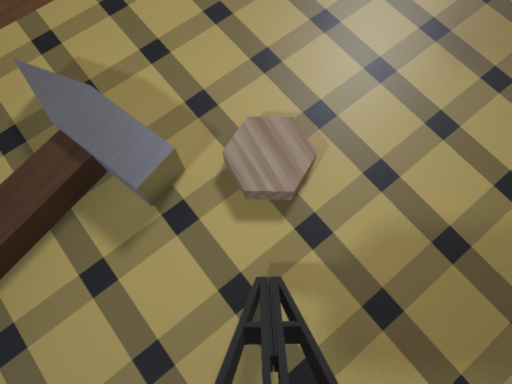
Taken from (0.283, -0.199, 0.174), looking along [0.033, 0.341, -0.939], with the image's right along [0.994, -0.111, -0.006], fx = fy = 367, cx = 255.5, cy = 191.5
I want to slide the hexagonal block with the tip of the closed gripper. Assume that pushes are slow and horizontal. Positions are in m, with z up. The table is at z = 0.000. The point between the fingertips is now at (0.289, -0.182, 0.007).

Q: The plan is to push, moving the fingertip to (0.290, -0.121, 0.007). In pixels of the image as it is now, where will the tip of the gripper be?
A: (254, 158)

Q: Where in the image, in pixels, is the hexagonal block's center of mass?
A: (269, 157)

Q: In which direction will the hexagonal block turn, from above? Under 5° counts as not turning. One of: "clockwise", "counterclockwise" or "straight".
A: clockwise

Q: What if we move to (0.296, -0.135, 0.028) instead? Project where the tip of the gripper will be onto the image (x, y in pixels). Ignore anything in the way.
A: (272, 164)

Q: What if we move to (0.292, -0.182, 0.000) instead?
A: (274, 284)
